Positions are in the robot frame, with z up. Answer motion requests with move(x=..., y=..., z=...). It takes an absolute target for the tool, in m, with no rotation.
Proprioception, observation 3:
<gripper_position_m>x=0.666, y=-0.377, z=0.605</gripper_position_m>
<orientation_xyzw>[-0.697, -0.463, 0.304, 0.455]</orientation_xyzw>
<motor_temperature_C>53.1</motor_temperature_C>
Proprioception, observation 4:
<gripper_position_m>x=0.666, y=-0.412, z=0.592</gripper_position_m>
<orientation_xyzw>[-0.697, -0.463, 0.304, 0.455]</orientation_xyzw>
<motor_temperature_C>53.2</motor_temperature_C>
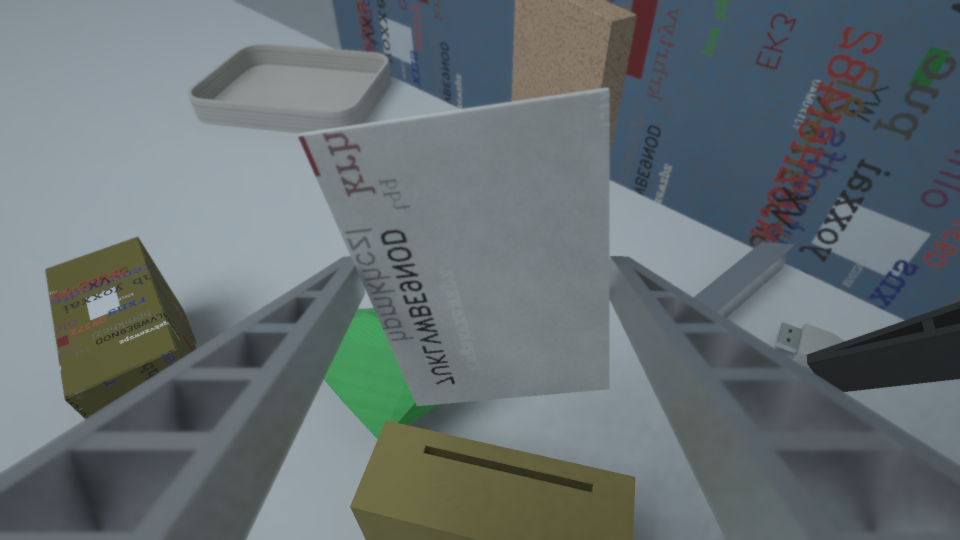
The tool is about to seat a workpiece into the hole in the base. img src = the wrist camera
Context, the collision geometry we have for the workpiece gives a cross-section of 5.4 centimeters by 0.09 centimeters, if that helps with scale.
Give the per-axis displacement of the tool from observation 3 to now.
x=0.000, y=-0.035, z=-0.013
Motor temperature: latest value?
53.2 C
